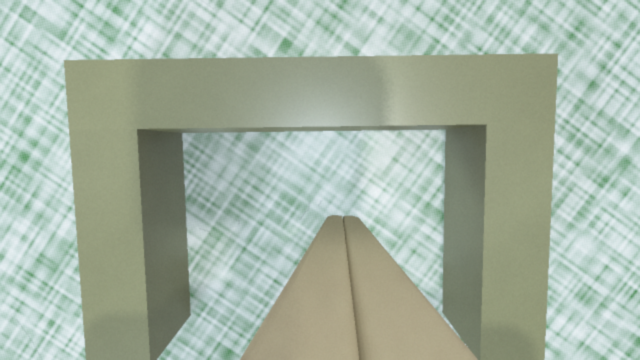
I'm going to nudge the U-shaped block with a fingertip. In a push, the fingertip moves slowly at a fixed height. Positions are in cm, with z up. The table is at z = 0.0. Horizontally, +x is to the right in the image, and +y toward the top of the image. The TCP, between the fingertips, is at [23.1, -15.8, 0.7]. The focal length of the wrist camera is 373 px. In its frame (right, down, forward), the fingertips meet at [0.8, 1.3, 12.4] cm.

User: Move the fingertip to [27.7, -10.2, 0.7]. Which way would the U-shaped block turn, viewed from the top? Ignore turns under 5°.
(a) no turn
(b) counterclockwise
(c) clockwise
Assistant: b

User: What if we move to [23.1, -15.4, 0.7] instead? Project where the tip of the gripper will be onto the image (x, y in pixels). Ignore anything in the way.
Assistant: [342, 208]

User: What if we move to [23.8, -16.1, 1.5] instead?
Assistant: [366, 234]

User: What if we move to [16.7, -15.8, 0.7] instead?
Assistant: [147, 219]
